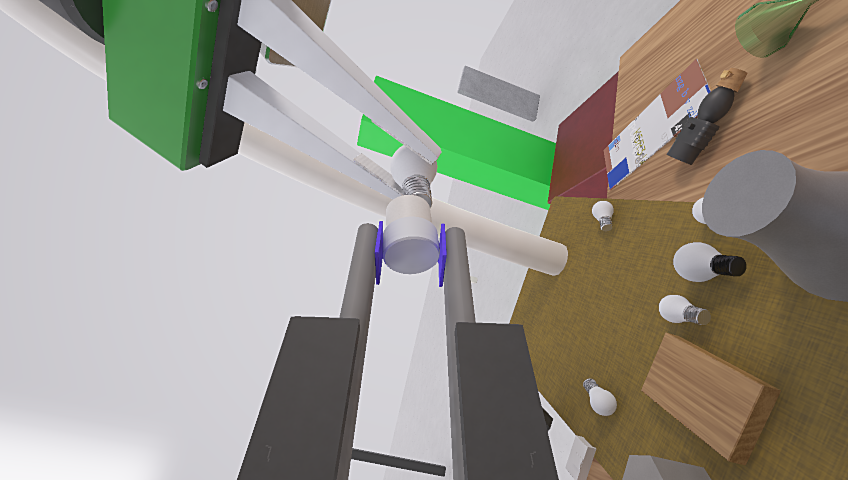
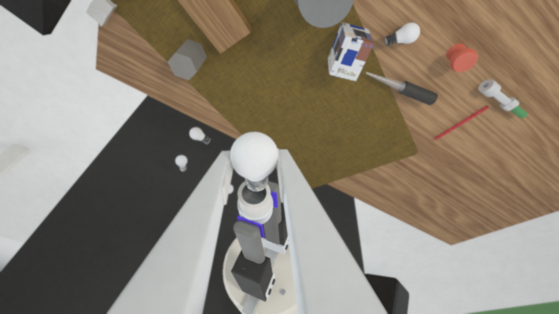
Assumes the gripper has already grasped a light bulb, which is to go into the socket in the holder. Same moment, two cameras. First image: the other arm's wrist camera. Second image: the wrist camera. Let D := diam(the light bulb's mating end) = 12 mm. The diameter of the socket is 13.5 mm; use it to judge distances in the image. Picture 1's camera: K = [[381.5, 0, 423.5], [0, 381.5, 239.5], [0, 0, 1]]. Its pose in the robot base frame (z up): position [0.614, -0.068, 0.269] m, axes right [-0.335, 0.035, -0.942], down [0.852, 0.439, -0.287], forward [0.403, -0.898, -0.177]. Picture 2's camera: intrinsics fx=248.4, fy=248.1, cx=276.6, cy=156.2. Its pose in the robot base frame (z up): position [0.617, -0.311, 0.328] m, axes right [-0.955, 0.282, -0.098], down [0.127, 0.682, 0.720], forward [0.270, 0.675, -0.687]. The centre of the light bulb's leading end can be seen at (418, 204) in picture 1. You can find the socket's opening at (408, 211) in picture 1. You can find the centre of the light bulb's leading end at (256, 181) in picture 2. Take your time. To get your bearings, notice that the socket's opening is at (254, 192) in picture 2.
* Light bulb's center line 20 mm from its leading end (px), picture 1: (414, 174)
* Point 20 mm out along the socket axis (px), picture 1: (405, 180)
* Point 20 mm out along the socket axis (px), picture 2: (252, 174)
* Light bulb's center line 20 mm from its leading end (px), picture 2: (255, 162)
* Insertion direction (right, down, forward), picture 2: [-0.03, 0.55, 0.83]
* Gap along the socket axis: 5 mm
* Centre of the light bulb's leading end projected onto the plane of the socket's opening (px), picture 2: (257, 185)
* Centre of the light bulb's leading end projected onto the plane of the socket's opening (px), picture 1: (419, 211)
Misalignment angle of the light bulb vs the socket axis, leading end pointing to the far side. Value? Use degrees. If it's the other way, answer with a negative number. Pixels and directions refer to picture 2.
0
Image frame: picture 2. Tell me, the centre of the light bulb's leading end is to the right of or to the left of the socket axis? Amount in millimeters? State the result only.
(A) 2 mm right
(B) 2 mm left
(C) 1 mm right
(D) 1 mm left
A
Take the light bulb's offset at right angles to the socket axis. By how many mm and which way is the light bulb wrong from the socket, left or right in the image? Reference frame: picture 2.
2 mm right
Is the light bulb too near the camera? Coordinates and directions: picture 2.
No
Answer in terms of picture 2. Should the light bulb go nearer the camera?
Yes
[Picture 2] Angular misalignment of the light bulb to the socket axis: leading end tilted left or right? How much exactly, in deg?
0 degrees
